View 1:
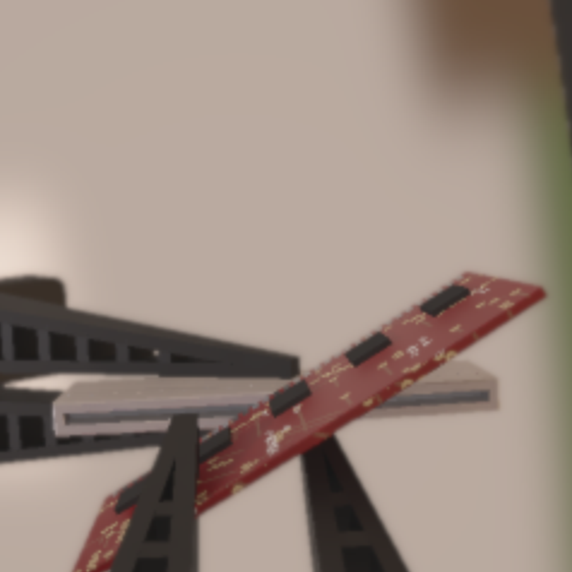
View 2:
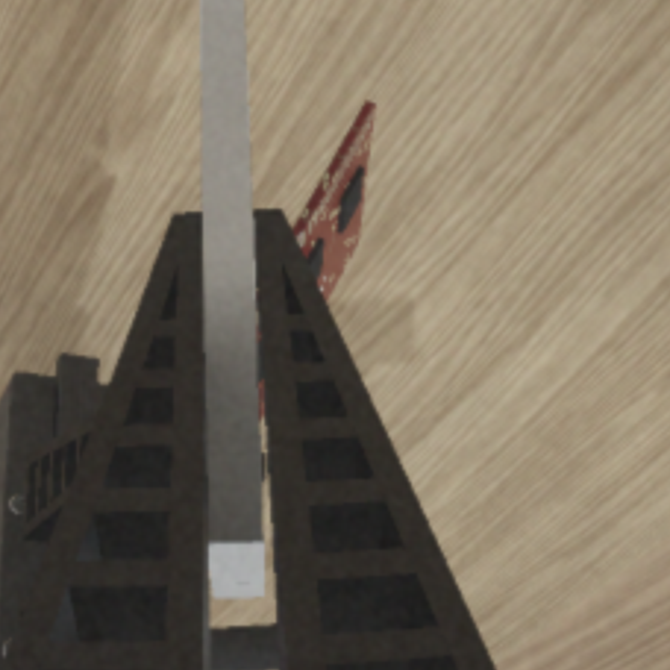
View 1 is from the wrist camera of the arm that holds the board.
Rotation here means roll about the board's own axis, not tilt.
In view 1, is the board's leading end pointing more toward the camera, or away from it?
Away
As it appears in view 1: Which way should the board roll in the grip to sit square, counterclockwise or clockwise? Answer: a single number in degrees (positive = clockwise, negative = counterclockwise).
29
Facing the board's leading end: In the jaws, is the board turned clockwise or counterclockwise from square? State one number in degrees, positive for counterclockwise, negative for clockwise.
-29
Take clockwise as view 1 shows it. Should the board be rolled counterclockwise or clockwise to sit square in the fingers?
Clockwise
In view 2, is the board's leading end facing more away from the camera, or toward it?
Toward
